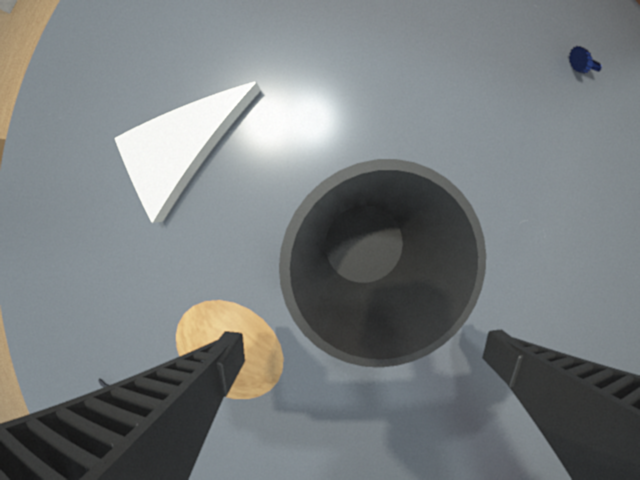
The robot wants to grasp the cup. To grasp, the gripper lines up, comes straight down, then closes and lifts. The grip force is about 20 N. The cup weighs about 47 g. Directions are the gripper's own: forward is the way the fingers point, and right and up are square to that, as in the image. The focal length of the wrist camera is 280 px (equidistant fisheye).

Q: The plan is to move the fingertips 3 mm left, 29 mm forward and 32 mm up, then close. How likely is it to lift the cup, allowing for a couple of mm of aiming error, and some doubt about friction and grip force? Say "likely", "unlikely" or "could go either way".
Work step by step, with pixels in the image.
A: Open fingertips: (252, 262) and (462, 265)
Their height above the table: 23 mm
Way in: clear.
The fingers overlap it by 47 mm from their tips.
Width at the pads: 65 mm
Once gripped, the pads press on it head-on.
Weight: about 47 g
Center of mass: (372, 253), 8 mm horizontally from the middle of where it's gripped
The pads can hold that.
Answer: likely

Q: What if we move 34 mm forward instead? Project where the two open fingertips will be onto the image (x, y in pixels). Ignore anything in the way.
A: (261, 318) and (456, 319)

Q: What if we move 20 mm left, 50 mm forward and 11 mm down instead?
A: (236, 323) and (413, 327)
